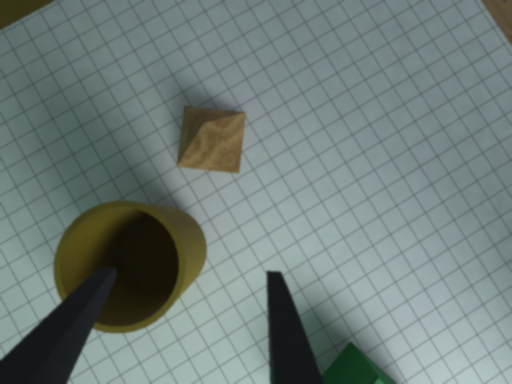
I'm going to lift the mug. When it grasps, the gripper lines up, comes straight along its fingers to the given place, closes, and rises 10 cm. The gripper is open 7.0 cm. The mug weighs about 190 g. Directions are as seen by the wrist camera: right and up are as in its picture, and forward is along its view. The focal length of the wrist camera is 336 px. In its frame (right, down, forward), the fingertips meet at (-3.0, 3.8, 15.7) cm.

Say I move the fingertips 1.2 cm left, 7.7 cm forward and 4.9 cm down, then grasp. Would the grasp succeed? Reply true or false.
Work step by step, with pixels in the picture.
Open fingertips: (145, 315) and (246, 317)
Their height above the table: 2.8 cm
Way in: clear.
Between the pads: nothing. They close 0.7 cm to the side of it.
Answer: false
